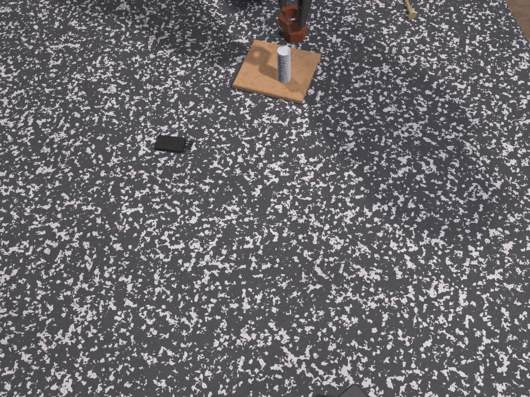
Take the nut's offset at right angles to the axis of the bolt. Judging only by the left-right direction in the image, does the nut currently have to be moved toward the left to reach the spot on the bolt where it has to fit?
Yes
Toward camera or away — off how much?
6.8 mm away from the camera.
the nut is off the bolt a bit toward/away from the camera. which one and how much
away, 6.8 mm
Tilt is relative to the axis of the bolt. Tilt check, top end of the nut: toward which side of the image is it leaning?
Left
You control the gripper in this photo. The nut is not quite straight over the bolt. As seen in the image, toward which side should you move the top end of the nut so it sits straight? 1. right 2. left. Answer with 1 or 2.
1
